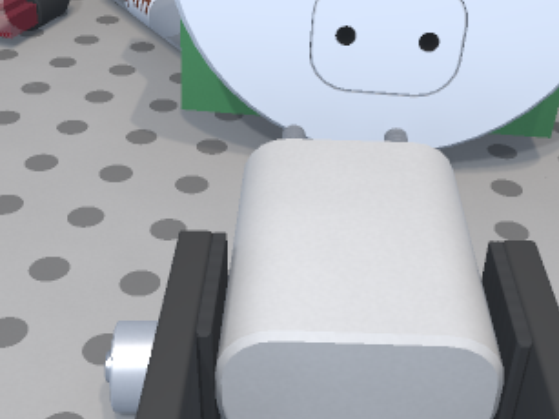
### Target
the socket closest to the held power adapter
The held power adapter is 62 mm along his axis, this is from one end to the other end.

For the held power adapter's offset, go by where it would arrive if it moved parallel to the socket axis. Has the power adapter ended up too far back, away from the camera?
Yes

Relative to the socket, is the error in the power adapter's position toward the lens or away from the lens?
Away from the lens

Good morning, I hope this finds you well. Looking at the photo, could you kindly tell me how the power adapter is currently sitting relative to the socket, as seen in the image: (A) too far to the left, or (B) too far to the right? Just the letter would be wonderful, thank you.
A

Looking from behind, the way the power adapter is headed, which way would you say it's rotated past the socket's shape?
Counterclockwise.

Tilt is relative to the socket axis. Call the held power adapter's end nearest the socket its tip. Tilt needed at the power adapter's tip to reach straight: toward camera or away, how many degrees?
Away, 2.5°

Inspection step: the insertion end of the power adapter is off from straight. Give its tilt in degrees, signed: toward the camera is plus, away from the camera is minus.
2.5°
